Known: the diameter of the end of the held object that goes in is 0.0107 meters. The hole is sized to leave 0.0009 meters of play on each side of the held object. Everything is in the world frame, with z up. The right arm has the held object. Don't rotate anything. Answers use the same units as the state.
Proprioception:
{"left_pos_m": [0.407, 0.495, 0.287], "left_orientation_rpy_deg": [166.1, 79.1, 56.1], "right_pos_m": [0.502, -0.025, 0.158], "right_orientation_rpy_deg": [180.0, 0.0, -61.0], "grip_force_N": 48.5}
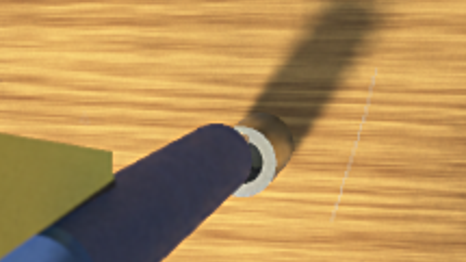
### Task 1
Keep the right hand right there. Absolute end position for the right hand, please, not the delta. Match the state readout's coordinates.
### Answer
[0.502, -0.025, 0.158]
